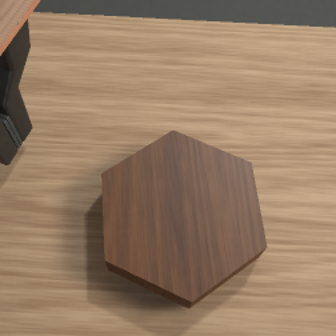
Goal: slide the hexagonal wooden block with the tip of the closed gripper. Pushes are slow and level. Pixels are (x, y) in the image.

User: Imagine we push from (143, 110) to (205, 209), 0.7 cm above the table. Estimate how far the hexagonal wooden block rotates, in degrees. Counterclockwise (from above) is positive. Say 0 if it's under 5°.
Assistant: -19
